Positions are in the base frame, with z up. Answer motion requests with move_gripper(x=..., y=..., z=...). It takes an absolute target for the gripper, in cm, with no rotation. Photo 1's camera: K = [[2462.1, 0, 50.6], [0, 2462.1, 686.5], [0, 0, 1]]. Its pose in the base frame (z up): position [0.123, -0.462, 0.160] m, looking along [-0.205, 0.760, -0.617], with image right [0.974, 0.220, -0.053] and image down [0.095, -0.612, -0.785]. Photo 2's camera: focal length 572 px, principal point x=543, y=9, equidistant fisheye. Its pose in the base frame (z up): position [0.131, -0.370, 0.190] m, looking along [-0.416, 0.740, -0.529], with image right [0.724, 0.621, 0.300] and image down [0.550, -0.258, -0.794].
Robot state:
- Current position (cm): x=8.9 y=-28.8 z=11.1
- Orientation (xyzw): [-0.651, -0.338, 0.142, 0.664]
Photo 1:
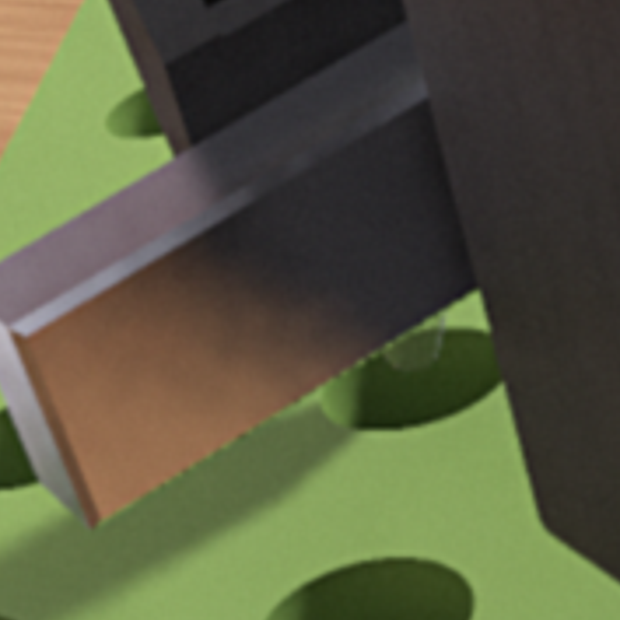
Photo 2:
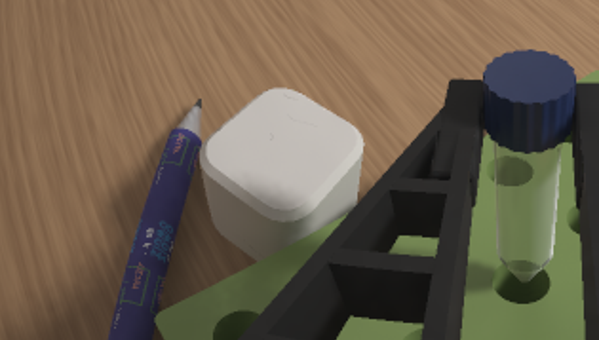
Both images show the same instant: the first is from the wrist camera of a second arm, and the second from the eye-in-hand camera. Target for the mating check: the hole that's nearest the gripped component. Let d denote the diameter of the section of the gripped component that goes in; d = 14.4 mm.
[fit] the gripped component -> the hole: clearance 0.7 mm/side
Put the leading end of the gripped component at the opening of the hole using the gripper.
move_gripper(x=8.9, y=-28.9, z=11.0)
